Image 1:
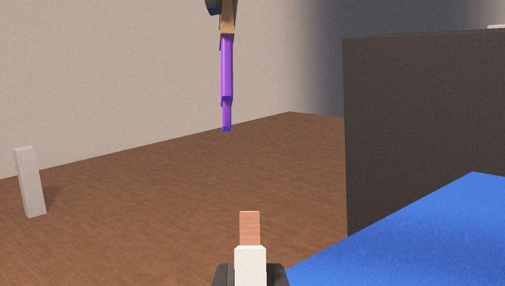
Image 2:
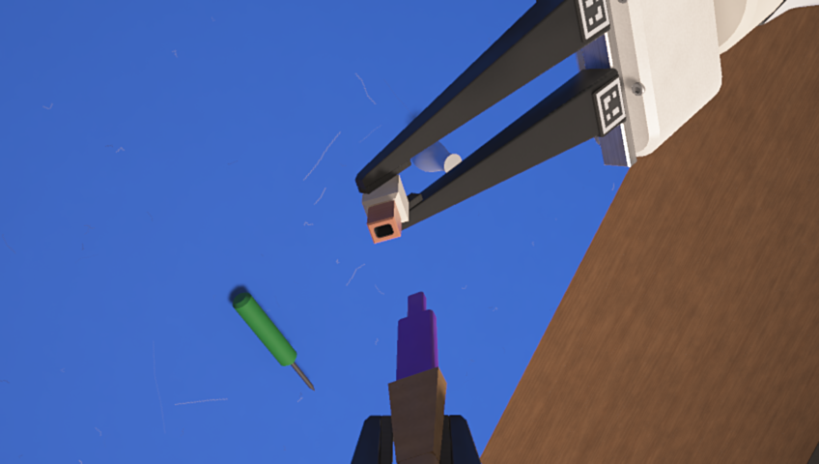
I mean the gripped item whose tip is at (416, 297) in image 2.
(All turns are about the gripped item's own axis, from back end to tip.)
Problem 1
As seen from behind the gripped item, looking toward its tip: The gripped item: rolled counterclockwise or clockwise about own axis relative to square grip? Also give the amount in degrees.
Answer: Counterclockwise, 22 deg
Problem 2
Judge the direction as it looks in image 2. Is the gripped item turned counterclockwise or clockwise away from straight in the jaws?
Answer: Counterclockwise
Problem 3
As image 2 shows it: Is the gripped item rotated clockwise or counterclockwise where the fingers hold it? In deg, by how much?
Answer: Counterclockwise, 22 deg
